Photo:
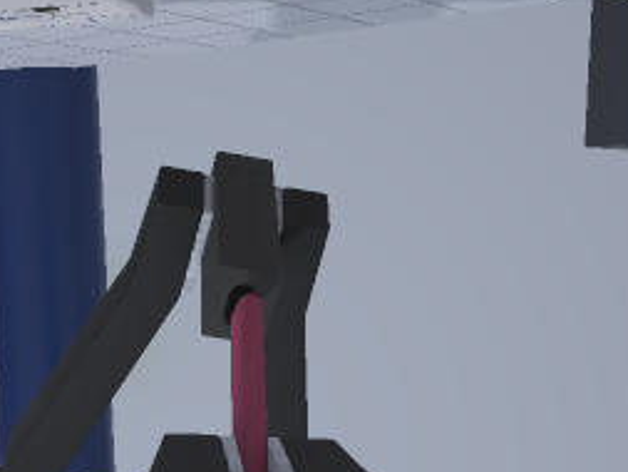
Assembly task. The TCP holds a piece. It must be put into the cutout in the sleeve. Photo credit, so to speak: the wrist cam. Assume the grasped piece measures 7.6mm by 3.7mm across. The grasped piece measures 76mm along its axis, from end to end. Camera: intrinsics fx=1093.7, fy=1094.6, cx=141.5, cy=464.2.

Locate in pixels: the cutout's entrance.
(241, 306)
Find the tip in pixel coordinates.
(245, 312)
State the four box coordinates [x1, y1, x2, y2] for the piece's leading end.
[230, 294, 261, 330]
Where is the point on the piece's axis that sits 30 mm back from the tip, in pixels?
(249, 451)
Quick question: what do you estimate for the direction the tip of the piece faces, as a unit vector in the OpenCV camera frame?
[0.04, -0.75, 0.66]
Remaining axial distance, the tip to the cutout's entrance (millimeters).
4.6 mm
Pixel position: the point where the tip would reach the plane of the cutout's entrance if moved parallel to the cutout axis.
(244, 294)
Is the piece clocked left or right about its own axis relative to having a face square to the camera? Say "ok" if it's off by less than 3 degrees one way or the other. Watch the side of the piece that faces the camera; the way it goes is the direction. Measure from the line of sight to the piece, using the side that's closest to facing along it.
right
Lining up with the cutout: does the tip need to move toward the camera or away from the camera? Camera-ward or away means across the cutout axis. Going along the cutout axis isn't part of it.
away
